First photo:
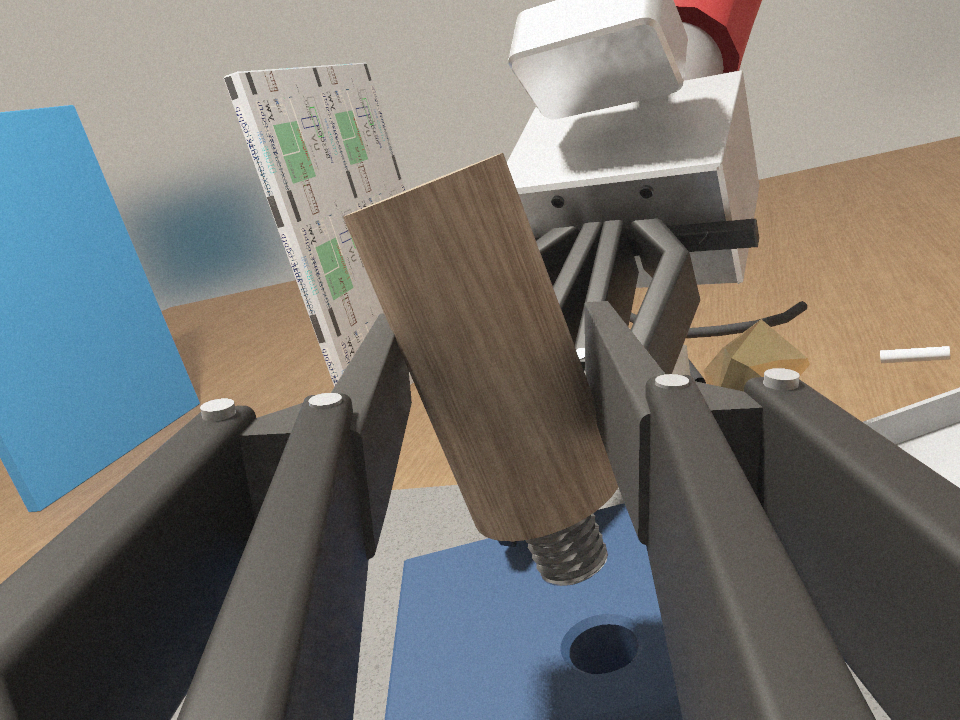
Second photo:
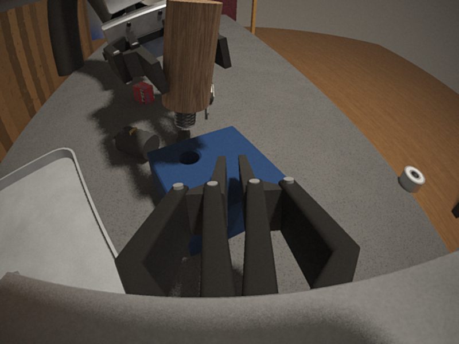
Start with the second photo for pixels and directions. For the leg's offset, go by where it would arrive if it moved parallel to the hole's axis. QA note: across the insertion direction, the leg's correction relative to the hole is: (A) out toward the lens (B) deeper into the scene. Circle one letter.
A
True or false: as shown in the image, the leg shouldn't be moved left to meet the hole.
True
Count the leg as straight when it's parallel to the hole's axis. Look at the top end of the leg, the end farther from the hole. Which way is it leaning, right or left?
Right
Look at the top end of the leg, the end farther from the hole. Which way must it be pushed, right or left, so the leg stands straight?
Left
